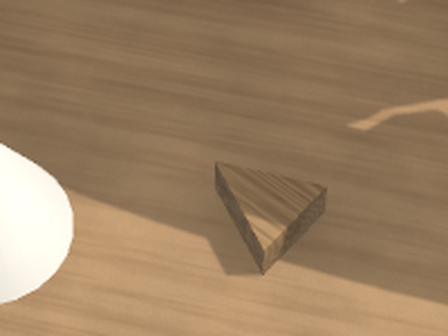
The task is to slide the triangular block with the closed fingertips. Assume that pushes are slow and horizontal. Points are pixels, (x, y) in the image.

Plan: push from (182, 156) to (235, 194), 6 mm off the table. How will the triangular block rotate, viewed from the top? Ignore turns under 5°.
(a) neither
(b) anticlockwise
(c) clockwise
a
